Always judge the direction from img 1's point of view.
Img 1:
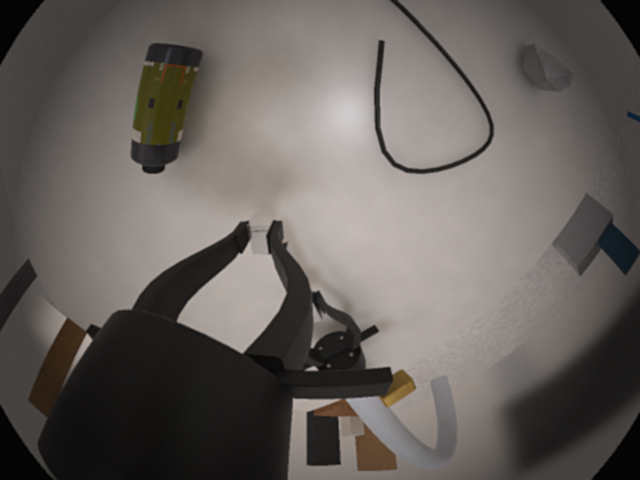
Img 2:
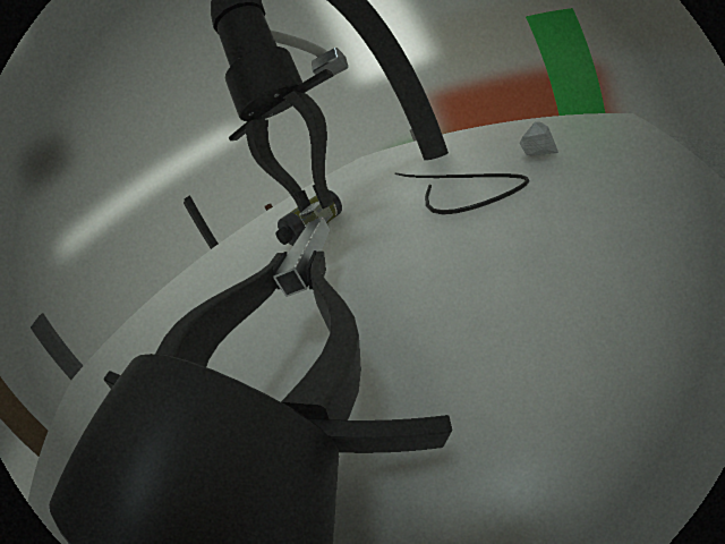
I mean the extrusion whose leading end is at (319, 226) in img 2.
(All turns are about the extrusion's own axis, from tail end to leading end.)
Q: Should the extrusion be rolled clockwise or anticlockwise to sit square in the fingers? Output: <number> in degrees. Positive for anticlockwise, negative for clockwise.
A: 21
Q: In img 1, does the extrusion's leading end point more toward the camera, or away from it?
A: Toward
